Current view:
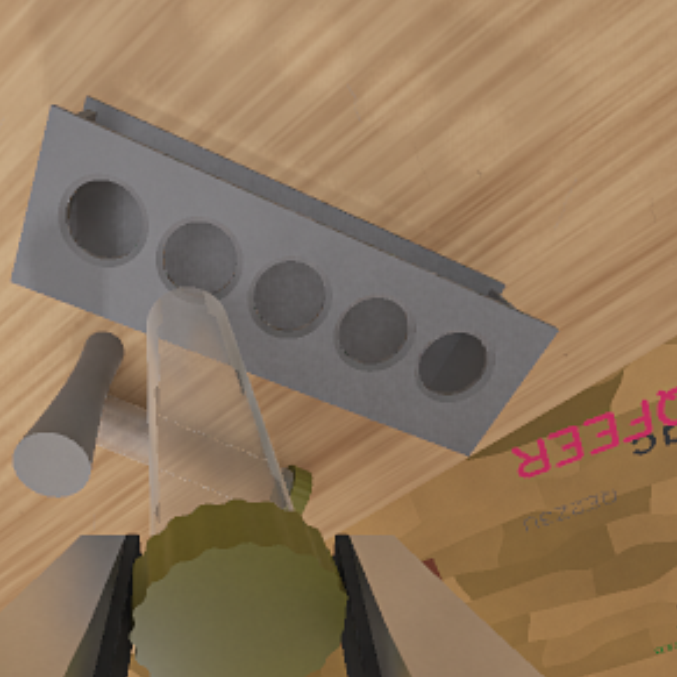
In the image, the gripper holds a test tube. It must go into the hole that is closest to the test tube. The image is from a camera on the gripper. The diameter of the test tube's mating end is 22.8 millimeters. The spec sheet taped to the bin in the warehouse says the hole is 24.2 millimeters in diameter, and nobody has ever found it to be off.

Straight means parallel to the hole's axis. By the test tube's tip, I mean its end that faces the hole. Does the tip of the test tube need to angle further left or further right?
Further right
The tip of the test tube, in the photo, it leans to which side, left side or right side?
left
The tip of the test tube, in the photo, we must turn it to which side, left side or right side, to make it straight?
right
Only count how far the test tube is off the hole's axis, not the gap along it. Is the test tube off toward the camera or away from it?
away
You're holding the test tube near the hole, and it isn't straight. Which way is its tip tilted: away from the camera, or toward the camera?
away
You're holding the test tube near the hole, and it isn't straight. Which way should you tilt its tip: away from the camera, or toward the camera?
toward
